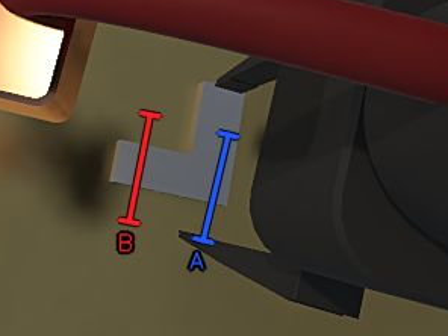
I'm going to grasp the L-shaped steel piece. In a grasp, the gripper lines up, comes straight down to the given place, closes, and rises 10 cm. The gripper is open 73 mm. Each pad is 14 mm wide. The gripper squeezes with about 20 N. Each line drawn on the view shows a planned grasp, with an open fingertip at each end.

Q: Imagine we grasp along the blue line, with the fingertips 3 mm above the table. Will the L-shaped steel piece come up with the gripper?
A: No.
